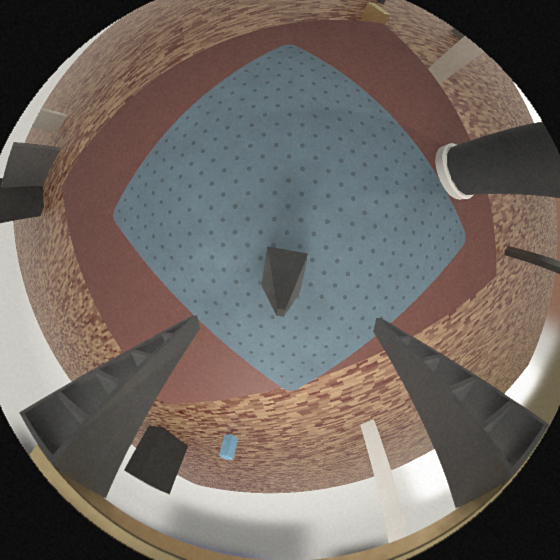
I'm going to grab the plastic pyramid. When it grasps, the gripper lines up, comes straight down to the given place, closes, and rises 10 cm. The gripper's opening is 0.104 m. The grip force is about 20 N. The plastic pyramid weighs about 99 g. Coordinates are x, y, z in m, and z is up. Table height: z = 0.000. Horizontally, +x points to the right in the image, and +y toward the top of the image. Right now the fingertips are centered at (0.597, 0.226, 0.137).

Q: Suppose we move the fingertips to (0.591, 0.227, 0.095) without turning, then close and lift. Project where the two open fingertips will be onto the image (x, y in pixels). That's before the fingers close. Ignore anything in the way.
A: (214, 296) and (346, 298)

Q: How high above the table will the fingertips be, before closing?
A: 0.095 m

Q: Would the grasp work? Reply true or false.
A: true
